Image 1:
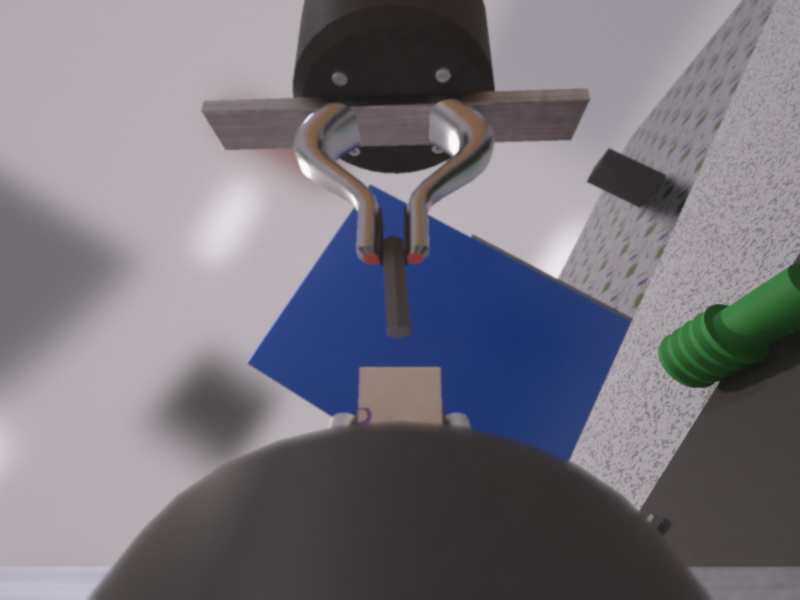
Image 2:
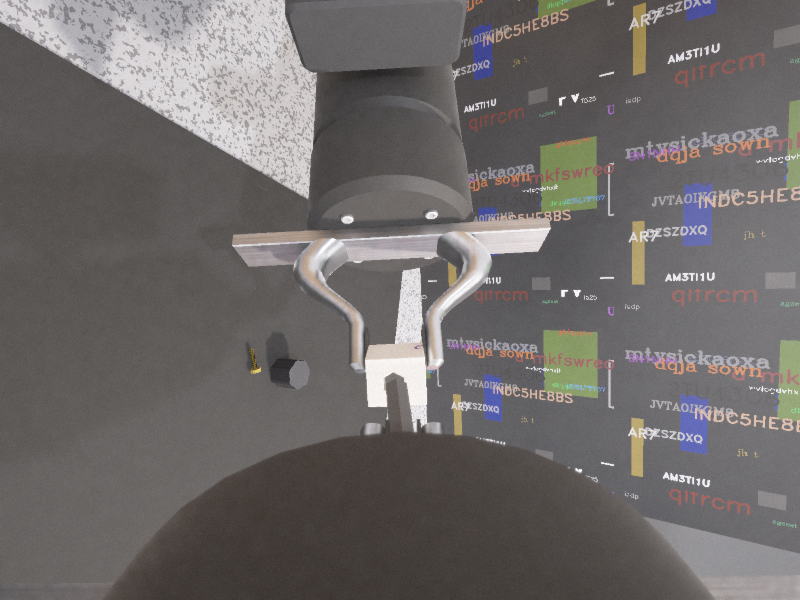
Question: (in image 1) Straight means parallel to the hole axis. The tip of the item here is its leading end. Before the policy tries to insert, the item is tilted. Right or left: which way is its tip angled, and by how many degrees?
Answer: Right, 4 degrees
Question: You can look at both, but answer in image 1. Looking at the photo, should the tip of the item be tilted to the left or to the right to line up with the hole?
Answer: To the left.
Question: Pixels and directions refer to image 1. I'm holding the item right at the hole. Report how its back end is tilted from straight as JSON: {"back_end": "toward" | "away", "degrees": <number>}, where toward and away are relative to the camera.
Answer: {"back_end": "away", "degrees": 13}
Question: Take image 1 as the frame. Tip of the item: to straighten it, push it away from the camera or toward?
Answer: Away
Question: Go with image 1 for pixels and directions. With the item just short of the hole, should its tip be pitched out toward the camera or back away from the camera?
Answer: Back away from the camera
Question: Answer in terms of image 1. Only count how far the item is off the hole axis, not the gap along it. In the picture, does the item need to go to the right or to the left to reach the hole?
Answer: It needs to go to the right.
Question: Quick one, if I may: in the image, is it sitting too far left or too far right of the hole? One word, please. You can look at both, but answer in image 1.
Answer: left
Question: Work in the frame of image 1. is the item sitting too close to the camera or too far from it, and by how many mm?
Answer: too close to the camera, 2.9 mm
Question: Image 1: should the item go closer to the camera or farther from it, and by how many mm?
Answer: farther from the camera, 2.9 mm
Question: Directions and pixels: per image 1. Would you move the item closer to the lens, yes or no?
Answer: No
